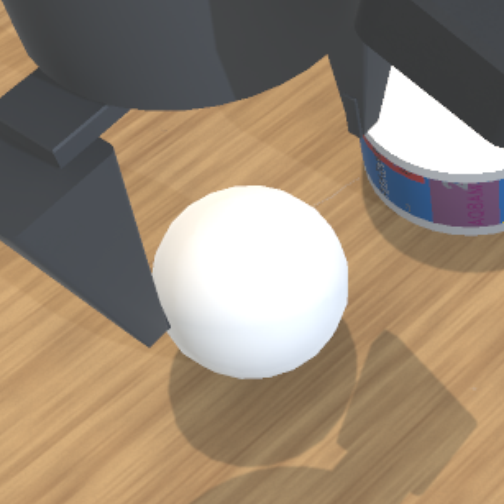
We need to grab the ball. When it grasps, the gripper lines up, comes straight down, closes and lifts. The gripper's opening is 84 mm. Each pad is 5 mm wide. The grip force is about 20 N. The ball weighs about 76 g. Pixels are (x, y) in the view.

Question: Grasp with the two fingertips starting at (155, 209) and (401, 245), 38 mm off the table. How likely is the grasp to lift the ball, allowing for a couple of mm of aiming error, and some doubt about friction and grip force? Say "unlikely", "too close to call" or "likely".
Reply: too close to call
